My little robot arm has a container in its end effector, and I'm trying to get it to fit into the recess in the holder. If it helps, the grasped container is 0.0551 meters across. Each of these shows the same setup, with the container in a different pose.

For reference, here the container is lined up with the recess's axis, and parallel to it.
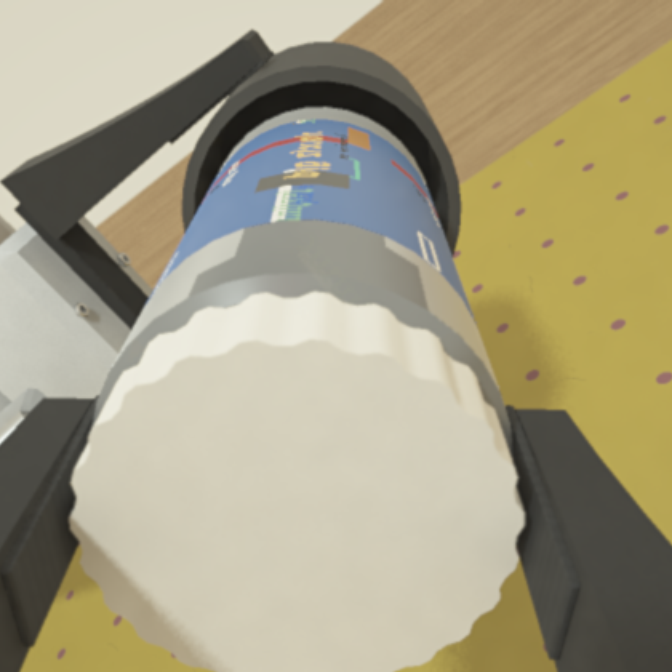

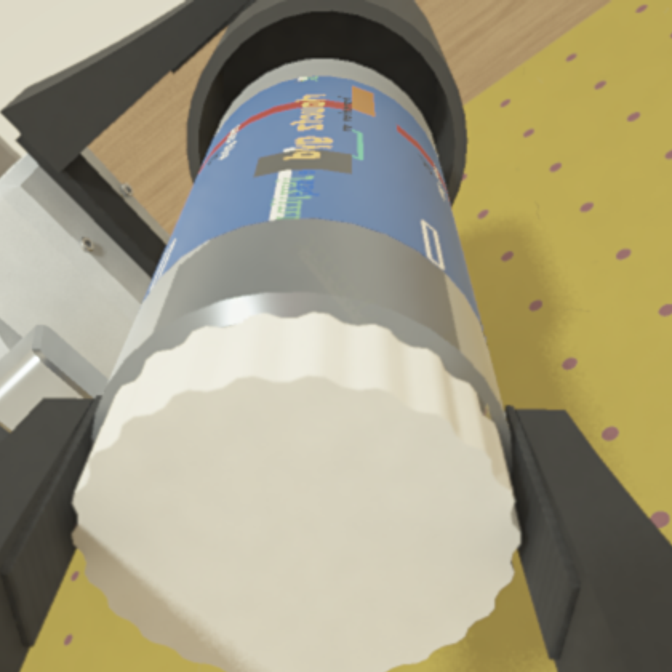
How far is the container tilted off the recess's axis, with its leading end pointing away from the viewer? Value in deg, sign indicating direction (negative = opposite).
0
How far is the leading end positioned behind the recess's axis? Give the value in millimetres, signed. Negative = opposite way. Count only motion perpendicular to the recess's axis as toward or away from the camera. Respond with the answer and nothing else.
1.9
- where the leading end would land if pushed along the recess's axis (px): (325, 165)

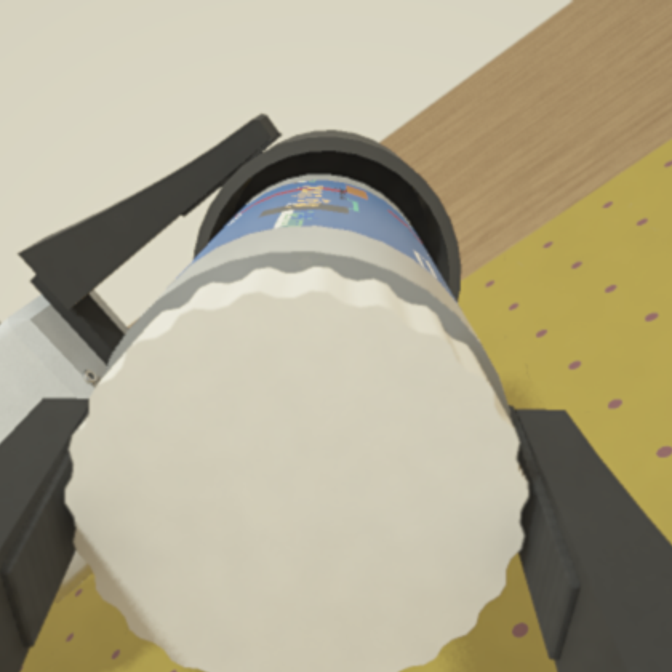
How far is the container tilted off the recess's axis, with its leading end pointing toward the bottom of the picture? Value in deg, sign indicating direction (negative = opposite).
0
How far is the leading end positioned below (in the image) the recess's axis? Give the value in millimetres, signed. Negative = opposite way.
0.4
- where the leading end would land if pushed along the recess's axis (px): (321, 284)

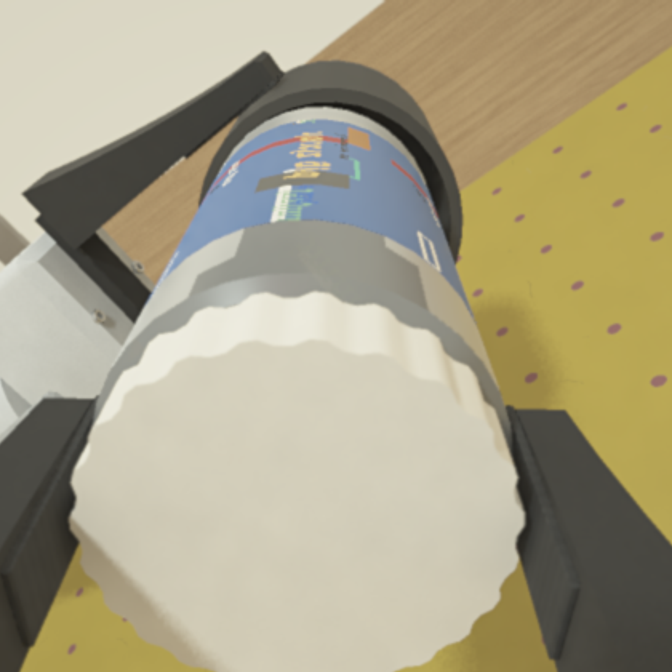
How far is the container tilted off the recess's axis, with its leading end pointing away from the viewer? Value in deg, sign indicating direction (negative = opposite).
0
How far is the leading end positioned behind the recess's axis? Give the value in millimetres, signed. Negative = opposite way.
-5.6
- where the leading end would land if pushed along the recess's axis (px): (322, 212)

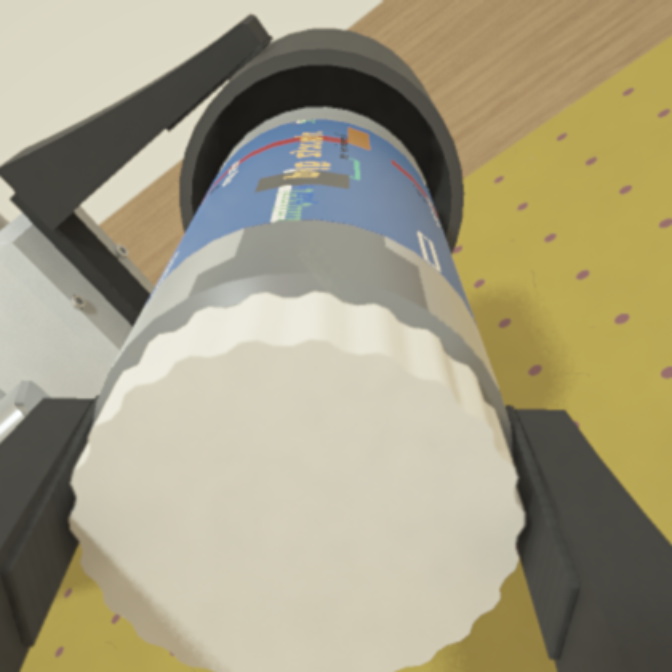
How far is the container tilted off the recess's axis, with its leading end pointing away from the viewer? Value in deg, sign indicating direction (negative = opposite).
0
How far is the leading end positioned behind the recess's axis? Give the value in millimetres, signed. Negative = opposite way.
3.6
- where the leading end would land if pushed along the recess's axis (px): (321, 224)

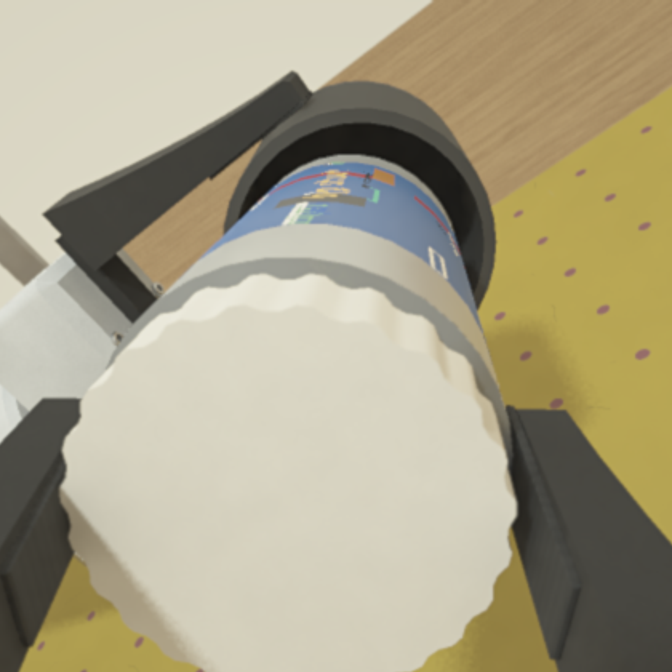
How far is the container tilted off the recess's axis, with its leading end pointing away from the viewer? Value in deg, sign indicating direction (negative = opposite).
5
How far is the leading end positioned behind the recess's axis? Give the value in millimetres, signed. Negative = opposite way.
2.0
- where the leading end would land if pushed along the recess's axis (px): (350, 265)
